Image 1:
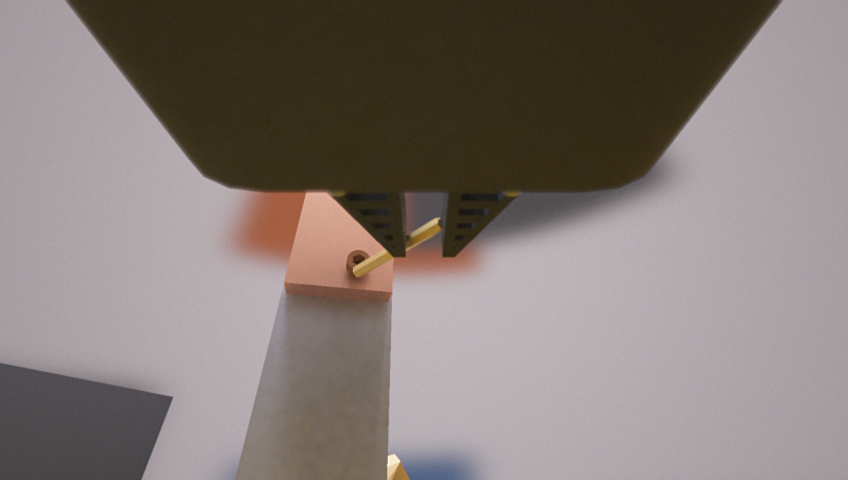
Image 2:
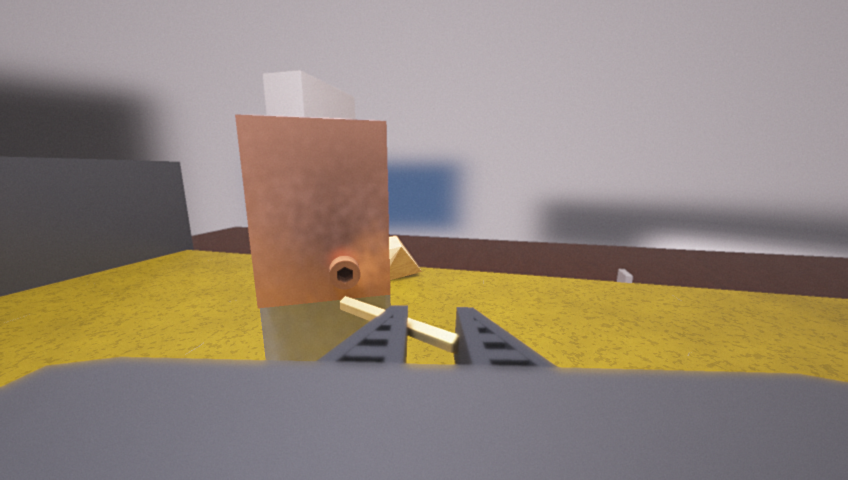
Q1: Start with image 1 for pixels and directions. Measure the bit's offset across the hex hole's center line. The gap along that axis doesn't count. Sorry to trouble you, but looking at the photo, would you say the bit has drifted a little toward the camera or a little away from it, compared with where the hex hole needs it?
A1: toward
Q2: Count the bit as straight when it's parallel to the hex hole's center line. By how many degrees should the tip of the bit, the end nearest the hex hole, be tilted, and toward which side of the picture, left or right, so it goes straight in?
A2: 34.0° to the right
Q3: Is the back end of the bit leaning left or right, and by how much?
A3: Right, 34.0°
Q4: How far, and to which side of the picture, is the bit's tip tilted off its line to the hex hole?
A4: 34.0° to the left
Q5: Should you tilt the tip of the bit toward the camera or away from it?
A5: away
